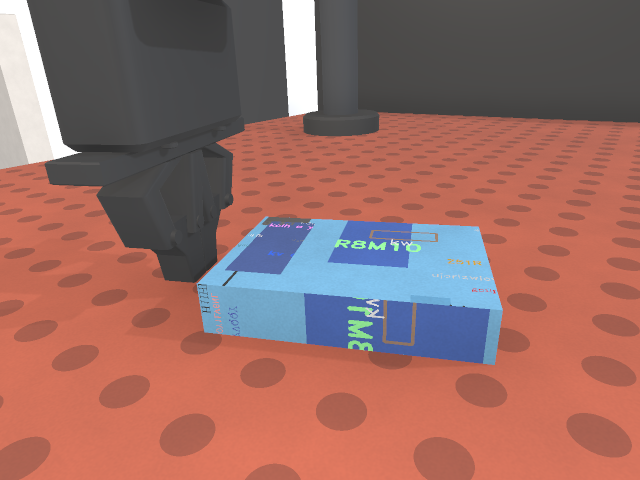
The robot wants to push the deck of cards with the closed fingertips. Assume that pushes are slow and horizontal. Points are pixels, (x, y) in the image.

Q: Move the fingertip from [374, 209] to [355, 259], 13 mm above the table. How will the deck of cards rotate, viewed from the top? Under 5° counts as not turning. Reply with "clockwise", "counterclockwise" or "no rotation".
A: no rotation
